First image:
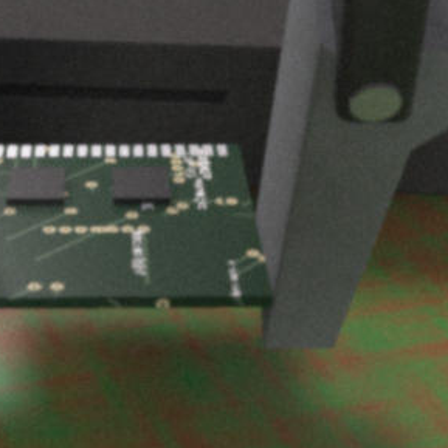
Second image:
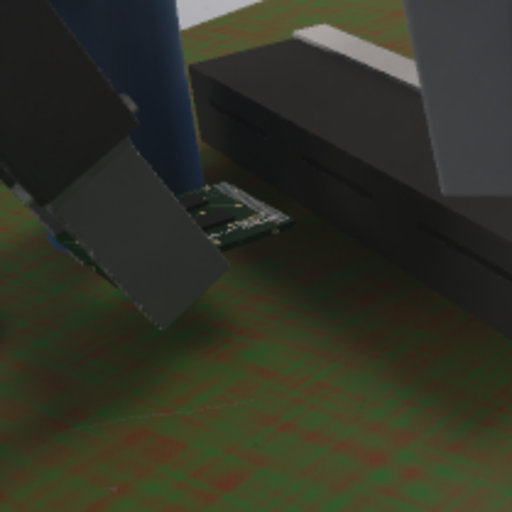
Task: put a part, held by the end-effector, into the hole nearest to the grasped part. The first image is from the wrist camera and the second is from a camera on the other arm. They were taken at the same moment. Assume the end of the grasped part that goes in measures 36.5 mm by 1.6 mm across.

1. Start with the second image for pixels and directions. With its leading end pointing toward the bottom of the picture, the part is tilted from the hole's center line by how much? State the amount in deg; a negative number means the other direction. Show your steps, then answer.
Leading end at (259,202)
30 mm back along its center line: (142,241)
If it were straight, that would be at (140,240)
The difference has a component of 1.4 px toward the bottom of the picture
At about 4.39 px/mm, that's 1.4 / 4.39 = 0.3 mm
Its rear end leans asin(0.3 / 30) = 1° that way, so its leading end points toward the top of the picture
Final answer: -1
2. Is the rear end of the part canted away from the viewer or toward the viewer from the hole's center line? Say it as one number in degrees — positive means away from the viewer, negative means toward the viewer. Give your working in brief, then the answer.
If it were straight, the part would be seen about 69° from end-on
It's seen about 67° from end-on
Its rear end leans 69 - 67 = 2° toward the viewer, so its leading end points away from the viewer
Final answer: -2
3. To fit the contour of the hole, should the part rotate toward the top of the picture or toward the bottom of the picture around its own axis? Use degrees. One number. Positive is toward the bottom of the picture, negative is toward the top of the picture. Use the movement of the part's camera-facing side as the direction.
1
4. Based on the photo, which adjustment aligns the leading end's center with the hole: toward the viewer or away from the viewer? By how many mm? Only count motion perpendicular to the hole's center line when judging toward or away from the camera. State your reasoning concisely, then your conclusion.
The second image: leading end at (259,202), hole at (335,176)
The first image: leading end at (111,149), hole at (109,94)
Let g be the gap along the axis, d the offset away from the second image's camera, and s the offset downward in the second image
s ≈ 0.4 mm
In the second image it looks 19.1 mm out along the axis: 0.91 g + 0.4 d = 19.1
In the first image it looks 1.0 mm across the axis (right is positive): -0.89 d + 0.46 s = 1.0
Solving: g = 21.4 mm, d = -0.9 mm
Final answer: Away, 0.9 mm
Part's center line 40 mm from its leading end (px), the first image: (115,286)
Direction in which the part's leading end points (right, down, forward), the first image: [-0.01, -0.54, 0.84]
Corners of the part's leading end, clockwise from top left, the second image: (224,180), (295,219), (296,226), (225,186)
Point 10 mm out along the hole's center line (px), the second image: (299,187)
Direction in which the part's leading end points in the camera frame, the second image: [0.78, -0.30, 0.55]
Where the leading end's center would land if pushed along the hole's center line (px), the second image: (336,177)
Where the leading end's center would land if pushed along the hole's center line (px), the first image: (115,94)
